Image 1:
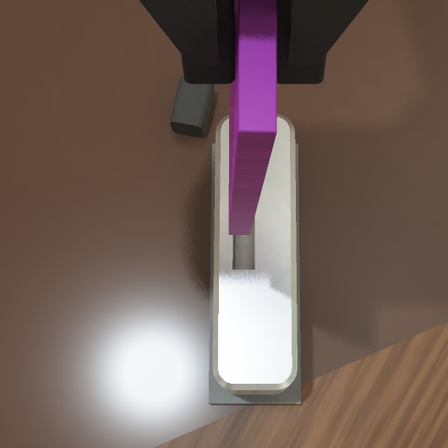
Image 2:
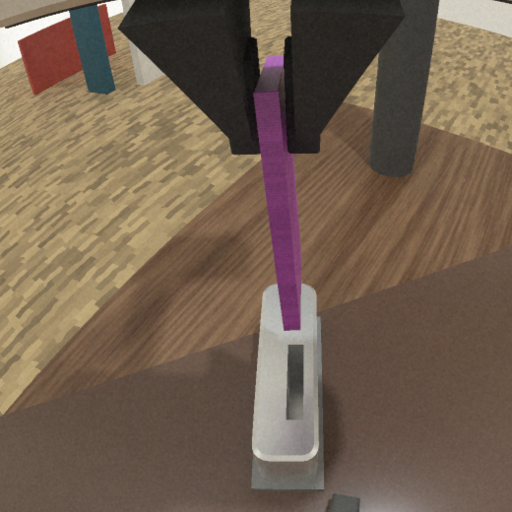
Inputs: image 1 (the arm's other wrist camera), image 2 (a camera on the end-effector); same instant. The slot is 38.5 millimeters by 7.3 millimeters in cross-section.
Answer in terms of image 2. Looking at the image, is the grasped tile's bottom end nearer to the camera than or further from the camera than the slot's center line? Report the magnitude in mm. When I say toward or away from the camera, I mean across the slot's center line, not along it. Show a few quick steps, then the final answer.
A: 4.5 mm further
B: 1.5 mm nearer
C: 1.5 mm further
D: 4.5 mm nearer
Image 2: leading end at x=293, y=291, slot at x=295, y=380
Image 1: leading end at x=239, y=164, slot at x=243, y=213
Let g be the gap along the axis, d the offset away from image 2's camera, and s the offset to the right in image 2
s ≈ 0.5 mm
In image 2 it looks 30.7 mm out along the axis: 0.49 g + 0.87 d = 30.7
In image 1 it looks 12.6 mm out along the axis: 0.31 g - 0.95 d = 12.6
Solving: g = 54.6 mm, d = 4.5 mm
=> A
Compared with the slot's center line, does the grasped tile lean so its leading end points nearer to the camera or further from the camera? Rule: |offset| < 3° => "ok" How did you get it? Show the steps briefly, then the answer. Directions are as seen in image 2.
If it were straight, the grasped tile would be seen about 41° from end-on
It's seen about 47° from end-on
Its top leans 47 - 41 = 6° further from the camera, so its leading end points nearer to the camera
=> nearer
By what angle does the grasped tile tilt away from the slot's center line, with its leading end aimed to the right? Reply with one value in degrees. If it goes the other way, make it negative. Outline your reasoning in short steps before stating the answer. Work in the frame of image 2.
Leading end at x=293, y=291
50 mm back along its center line: x=280, y=160
If it were straight, that would be at x=289, y=169
The difference has a component of 9.4 px to the left
At about 3.68 px/mm, that's 9.4 / 3.68 = 2.6 mm
Its top leans asin(2.6 / 50) = 3° that way, so its leading end points to the right
=> 3
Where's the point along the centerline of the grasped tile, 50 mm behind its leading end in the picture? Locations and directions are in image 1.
x=248, y=82
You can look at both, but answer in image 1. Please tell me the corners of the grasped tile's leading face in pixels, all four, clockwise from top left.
x=229, y=94, x=250, y=94, x=249, y=235, x=228, y=234
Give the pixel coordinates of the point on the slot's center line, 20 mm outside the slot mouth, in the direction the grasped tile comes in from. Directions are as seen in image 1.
x=242, y=193
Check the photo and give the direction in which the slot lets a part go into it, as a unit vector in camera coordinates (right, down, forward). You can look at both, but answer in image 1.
[0.00, 0.18, 0.98]
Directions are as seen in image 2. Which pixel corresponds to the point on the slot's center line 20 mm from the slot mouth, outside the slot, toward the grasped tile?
x=294, y=356
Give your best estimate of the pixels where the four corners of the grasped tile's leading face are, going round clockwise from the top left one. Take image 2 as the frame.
x=287, y=258, x=301, y=257, x=300, y=330, x=283, y=331
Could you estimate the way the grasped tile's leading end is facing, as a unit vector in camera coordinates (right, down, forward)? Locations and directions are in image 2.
[0.06, 0.70, 0.71]
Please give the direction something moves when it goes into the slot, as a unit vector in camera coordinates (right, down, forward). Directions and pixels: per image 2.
[0.00, 0.63, 0.78]
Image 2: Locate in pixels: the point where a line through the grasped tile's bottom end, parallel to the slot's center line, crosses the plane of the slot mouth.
x=296, y=371
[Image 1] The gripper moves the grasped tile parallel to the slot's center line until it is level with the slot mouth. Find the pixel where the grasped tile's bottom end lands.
x=242, y=227
